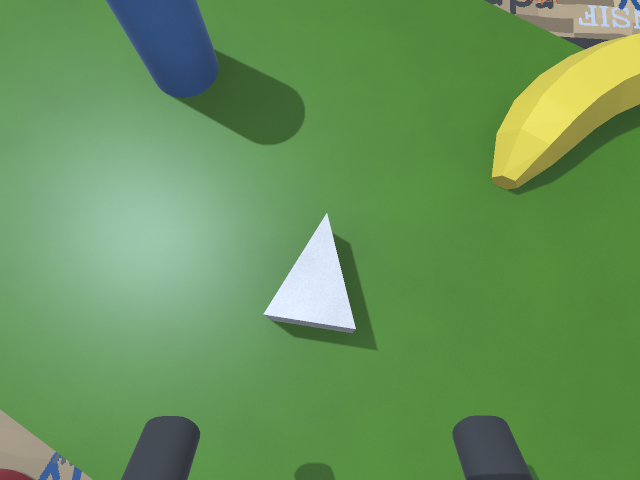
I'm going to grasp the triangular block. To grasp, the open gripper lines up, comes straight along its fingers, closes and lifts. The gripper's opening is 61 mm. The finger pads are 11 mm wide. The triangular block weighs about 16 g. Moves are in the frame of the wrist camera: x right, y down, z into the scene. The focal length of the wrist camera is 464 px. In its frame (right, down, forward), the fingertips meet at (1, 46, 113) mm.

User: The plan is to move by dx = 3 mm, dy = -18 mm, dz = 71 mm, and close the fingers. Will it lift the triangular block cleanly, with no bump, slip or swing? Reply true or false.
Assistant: true
